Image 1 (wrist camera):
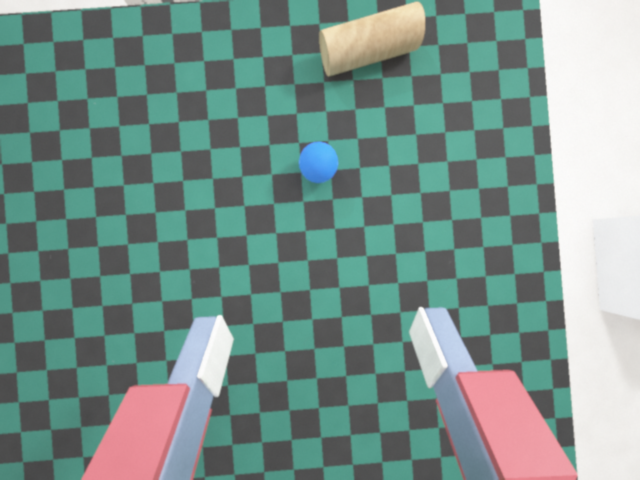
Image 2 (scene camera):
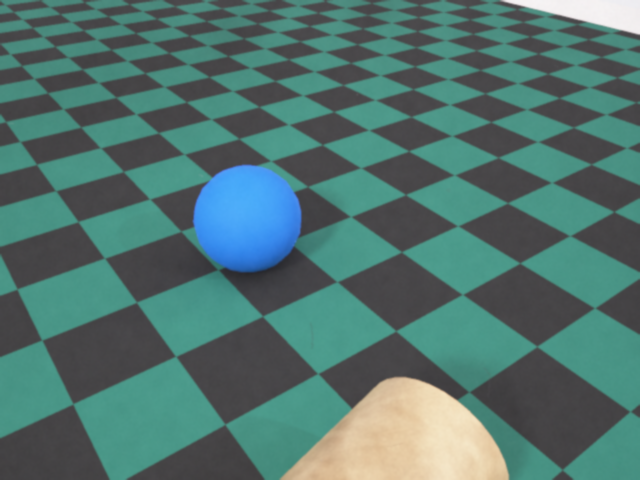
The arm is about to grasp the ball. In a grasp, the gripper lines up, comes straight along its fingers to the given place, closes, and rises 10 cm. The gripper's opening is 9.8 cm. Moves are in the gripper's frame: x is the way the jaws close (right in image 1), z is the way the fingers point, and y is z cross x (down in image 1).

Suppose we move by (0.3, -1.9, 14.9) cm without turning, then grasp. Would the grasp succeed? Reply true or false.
true
